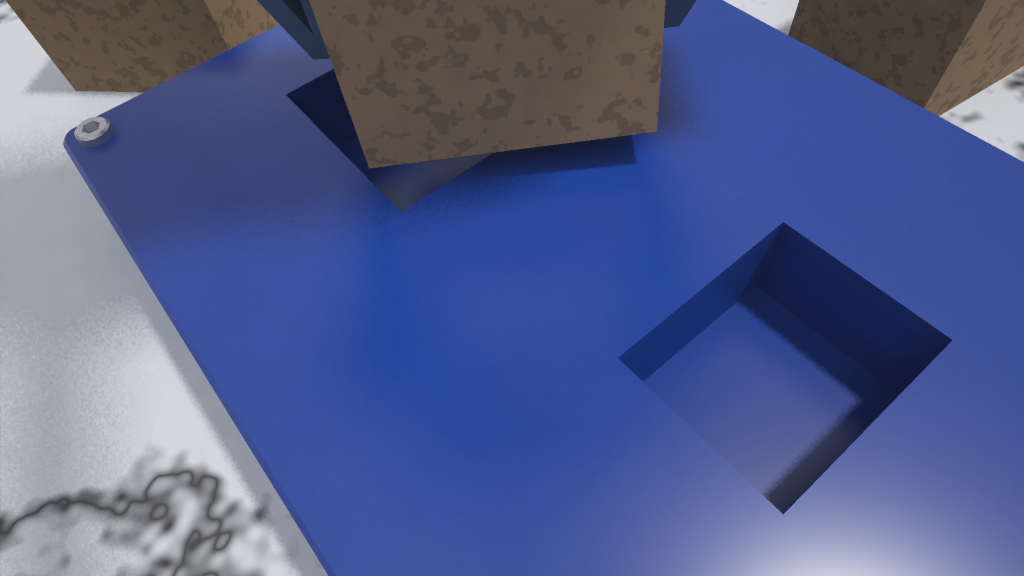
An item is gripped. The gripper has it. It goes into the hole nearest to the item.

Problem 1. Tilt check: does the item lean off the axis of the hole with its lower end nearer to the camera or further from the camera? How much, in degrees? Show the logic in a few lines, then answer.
If it were straight, the item would be seen about 50° from end-on
It's seen about 57° from end-on
Its top leans 57 - 50 = 7° further from the camera, so its lower end points nearer to the camera
Answer: Nearer, 7 degrees
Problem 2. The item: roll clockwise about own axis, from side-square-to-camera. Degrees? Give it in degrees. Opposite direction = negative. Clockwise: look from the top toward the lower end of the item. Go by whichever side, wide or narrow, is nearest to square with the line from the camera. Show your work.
Across its lower end, its midline runs from [377, 104] to [636, 70]
Square to the camera, that would run from [377, 106] to [636, 68]
So it's rolled about 2° clockwise
Answer: 2
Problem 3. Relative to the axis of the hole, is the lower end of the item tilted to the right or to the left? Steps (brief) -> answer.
Lower end at [505, 87]
10 mm back along its center line: [497, 29]
If it were straight, that would be at [500, 33]
The difference has a component of 2.0 px to the left
At about 6.76 px/mm, that's 2.0 / 6.76 = 0.3 mm
Its top leans asin(0.3 / 10) = 2° that way, so its lower end points to the right
Answer: Right
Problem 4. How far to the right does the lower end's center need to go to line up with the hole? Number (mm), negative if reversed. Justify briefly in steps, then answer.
Lower end at [505, 87], hole at [452, 82]
Gap along the axis ≈ 3.7 mm
Pushed straight in, it lands at [507, 105]
Its miss has a component of 51.7 px to the right
Scale that way ≈ 5.97 px/mm
Offset = 51.7 / 5.97 = 8.7 mm
Answer: -8.7
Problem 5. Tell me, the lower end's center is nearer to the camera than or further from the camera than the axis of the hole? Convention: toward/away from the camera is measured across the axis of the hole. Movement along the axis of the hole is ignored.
Nearer
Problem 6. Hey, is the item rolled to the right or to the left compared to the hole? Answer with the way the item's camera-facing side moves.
Left
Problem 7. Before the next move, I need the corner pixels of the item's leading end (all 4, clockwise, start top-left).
[383, 51], [620, 19], [656, 132], [369, 168]
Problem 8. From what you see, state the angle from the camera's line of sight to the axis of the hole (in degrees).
51 degrees
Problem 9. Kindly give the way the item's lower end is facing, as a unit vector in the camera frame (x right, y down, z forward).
[0.11, 0.63, 0.76]
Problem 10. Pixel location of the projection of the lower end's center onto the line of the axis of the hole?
[448, 64]
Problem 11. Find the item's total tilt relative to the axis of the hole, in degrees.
7 degrees
